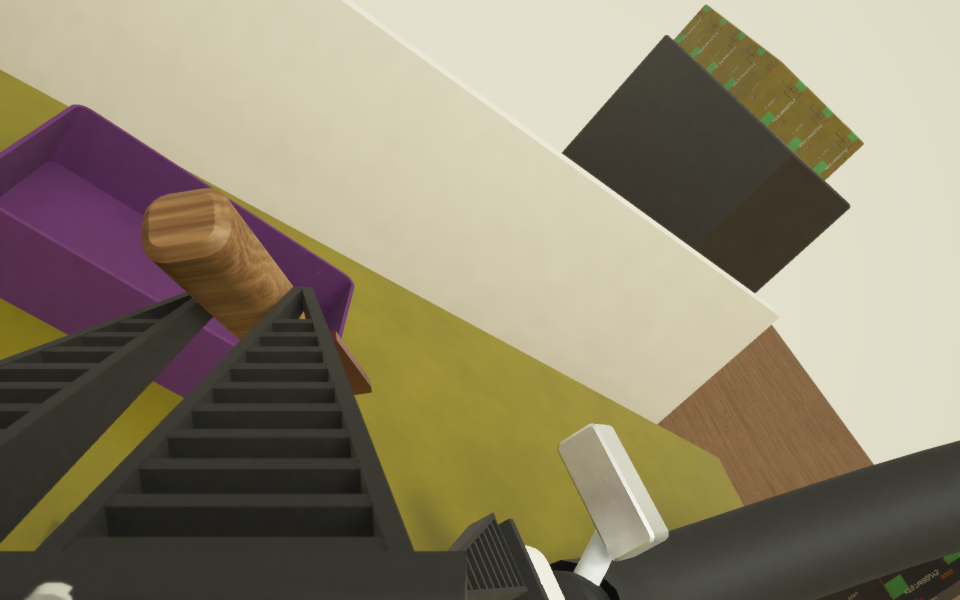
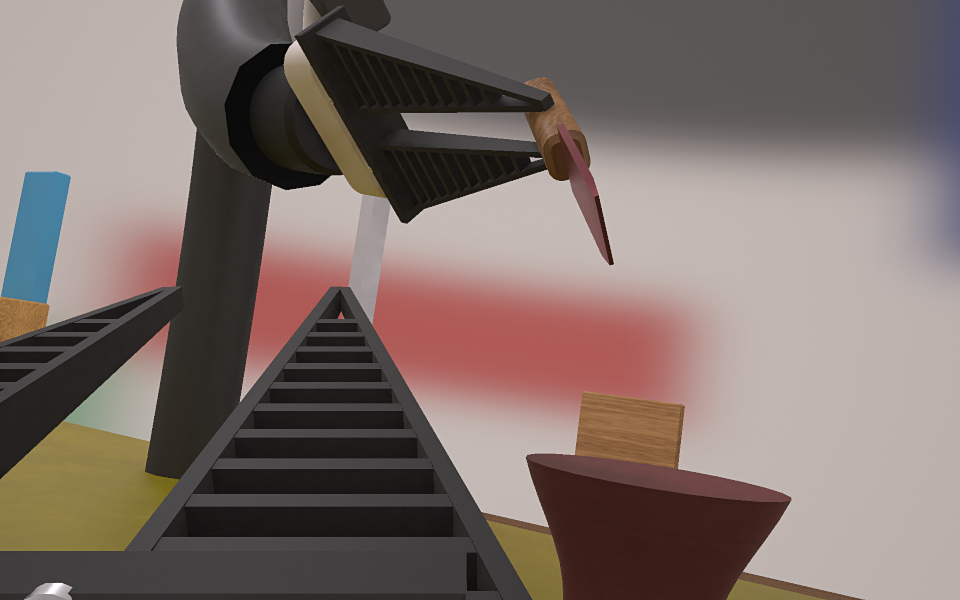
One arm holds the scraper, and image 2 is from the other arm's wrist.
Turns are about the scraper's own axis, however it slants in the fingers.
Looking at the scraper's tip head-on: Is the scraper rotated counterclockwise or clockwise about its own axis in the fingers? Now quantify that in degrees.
8° clockwise
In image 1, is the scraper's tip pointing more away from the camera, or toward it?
Away
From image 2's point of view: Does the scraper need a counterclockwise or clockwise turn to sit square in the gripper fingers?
Counterclockwise
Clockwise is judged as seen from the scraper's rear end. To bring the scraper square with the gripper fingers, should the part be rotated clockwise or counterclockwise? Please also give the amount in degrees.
8° clockwise
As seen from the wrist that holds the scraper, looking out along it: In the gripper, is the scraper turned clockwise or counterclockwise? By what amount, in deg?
8° counterclockwise
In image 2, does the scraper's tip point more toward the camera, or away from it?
Toward
